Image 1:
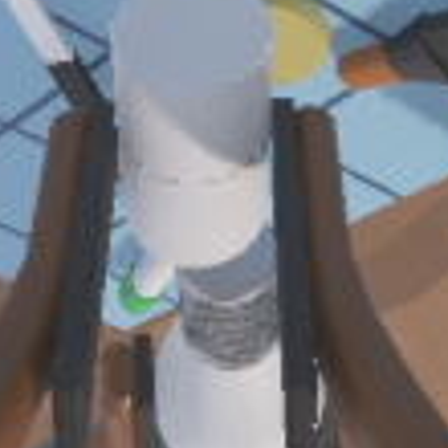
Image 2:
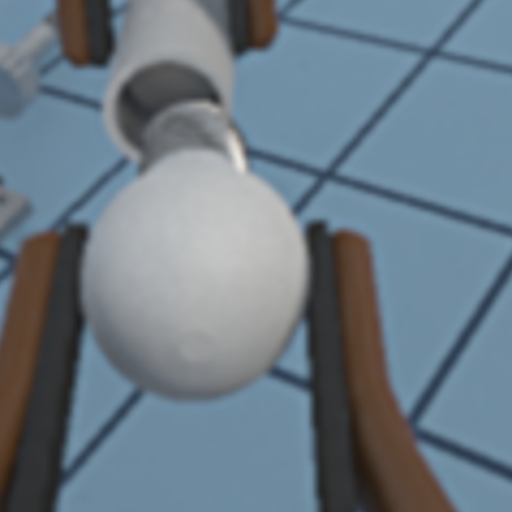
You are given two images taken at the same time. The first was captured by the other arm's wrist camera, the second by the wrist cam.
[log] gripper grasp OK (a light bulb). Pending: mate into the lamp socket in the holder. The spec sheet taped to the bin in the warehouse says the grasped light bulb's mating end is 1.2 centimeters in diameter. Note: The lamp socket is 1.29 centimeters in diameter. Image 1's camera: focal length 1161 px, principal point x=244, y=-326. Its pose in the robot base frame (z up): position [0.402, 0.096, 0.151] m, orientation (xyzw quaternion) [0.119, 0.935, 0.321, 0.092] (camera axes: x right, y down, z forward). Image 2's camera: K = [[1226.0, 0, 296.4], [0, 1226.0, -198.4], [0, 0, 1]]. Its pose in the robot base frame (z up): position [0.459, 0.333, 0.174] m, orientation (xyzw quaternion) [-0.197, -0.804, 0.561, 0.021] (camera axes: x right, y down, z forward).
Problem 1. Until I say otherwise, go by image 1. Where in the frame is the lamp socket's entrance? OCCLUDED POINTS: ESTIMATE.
x=196, y=199
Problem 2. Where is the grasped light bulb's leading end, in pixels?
x=227, y=251
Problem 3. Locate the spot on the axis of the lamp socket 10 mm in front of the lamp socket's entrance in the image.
x=197, y=256
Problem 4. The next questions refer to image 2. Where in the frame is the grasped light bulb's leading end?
x=193, y=150
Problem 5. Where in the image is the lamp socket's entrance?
x=168, y=111
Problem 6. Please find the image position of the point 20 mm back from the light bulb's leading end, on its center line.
x=195, y=247
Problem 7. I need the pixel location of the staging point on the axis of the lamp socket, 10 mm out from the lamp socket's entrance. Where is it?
x=163, y=154
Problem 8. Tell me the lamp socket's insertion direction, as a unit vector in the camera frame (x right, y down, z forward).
[-0.05, -0.23, 0.97]
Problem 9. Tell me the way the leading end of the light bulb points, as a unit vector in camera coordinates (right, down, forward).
[-0.09, -0.18, 0.98]
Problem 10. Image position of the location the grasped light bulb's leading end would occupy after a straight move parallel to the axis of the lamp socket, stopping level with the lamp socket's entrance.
x=196, y=109
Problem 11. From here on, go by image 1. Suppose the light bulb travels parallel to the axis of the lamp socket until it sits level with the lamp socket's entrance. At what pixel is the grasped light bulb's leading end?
x=227, y=197
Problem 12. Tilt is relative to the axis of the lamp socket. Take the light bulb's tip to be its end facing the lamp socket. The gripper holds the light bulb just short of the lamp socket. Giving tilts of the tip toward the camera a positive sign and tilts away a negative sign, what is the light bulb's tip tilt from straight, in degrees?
-2.5°
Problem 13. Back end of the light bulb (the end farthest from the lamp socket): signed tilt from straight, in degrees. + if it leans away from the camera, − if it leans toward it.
-2.5°
